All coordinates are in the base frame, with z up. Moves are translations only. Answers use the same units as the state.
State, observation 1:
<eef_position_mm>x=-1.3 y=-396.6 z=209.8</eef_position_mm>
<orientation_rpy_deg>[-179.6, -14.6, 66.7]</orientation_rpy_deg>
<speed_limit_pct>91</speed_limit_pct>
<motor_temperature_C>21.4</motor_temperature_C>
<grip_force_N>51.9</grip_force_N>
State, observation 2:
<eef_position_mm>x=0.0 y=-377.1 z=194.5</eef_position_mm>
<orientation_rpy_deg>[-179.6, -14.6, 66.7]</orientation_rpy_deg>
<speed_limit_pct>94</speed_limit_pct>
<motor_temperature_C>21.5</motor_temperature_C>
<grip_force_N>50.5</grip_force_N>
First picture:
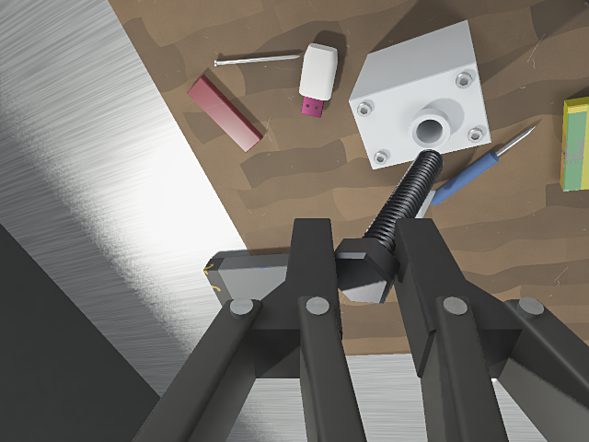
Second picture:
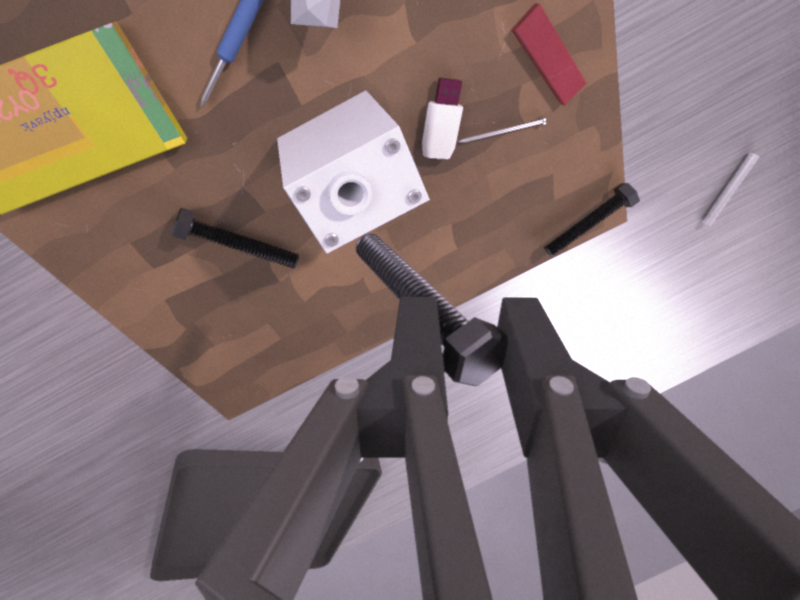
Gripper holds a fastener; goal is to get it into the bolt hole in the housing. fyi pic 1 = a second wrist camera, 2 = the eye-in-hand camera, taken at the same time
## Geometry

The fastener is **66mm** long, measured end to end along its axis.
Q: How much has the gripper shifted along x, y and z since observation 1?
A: x=1.3 y=19.5 z=-15.3
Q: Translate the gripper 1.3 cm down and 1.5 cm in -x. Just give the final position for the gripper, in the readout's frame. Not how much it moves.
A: x=-15.0 y=-377.1 z=181.5
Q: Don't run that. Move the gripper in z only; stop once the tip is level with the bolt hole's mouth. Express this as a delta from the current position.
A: x=0.0 y=0.0 z=-32.7
